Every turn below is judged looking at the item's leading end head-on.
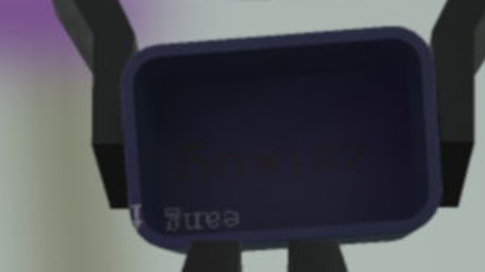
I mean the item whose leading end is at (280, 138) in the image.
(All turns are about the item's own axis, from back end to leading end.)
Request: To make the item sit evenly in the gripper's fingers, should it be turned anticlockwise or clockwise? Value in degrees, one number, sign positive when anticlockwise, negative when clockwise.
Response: -4
